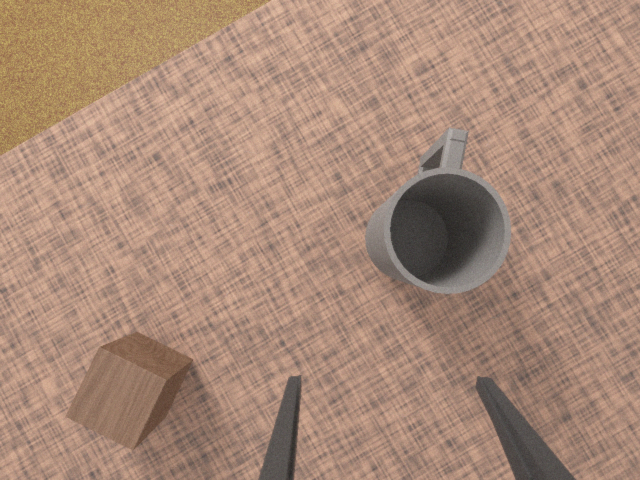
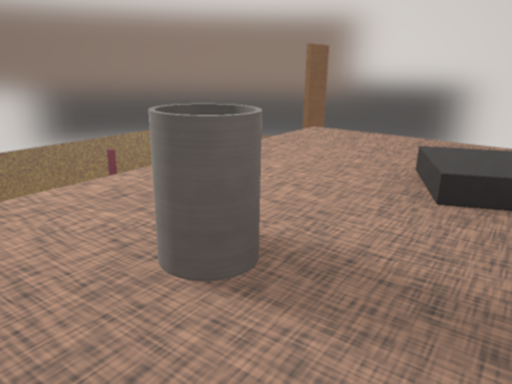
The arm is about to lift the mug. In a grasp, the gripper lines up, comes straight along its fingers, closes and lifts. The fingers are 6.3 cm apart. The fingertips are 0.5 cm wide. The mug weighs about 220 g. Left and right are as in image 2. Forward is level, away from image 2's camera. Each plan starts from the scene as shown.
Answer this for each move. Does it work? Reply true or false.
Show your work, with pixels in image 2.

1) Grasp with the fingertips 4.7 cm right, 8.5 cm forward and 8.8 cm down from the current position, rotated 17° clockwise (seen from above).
Open fingertips: [208, 133] and [301, 132]
Their height above the table: 8.5 cm
Way in: clear.
The fingers overlap it by 1.9 cm from their tips.
Width at the pads: 0.4 cm
Once gripped, the pads press on it about 10° from head-on.
Weight: about 220 g
Center of mass: [206, 192]
The pads can hold that.
Answer: true

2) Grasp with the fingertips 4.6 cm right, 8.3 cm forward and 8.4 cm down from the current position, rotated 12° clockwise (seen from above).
Open fingertips: [206, 128] and [299, 127]
Their height above the table: 8.9 cm
Way in: clear.
The fingers overlap it by 1.5 cm from their tips.
Width at the pads: 0.3 cm
Once gripped, the pads press on it head-on.
Weight: about 220 g
Center of mass: [206, 192]
The pads can hold that.
Answer: true

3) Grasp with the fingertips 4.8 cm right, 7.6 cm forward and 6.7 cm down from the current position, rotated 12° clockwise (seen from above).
Open fingertips: [208, 102] and [305, 102]
Their height above the table: 10.6 cm
Way in: clear.
Between the pads: nothing. They close 0.4 cm short of it.
Answer: false
